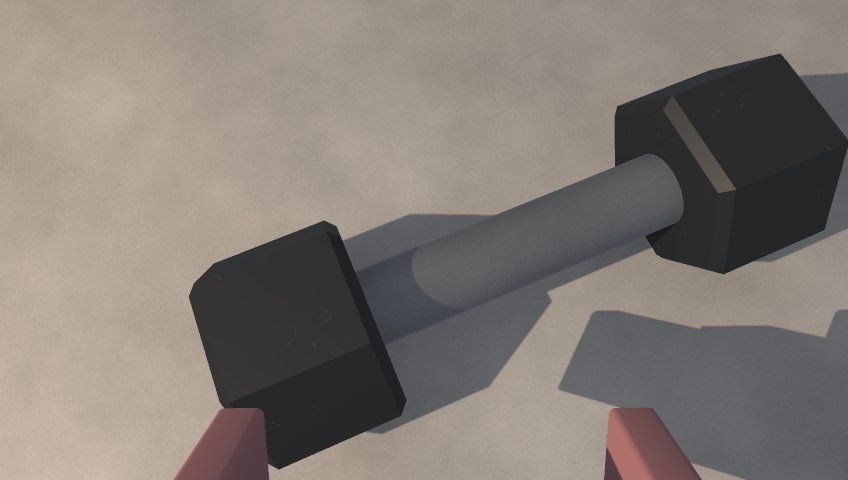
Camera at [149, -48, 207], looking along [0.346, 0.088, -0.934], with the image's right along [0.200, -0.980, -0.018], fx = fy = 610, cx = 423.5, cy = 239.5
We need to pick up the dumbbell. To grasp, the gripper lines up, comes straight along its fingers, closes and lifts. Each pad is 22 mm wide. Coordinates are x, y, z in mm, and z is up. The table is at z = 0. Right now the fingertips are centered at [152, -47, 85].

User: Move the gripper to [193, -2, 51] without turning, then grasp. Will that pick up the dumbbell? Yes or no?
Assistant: No

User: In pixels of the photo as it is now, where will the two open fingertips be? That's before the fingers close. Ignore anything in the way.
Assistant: [184, 266] and [417, 265]

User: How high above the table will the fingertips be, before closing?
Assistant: 51 mm

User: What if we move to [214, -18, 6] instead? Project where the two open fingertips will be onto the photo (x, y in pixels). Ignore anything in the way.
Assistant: [299, 259] and [480, 258]
